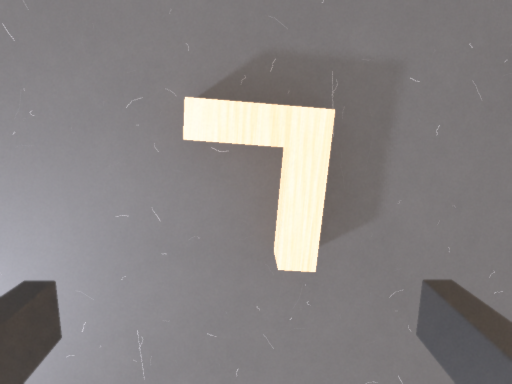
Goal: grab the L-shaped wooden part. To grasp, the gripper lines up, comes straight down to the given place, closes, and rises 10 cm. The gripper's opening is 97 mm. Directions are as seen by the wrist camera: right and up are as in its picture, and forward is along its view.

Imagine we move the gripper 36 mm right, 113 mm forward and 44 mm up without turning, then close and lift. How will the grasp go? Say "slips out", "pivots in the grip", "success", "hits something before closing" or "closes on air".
closes on air

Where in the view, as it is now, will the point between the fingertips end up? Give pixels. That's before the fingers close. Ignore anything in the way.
[309, 171]
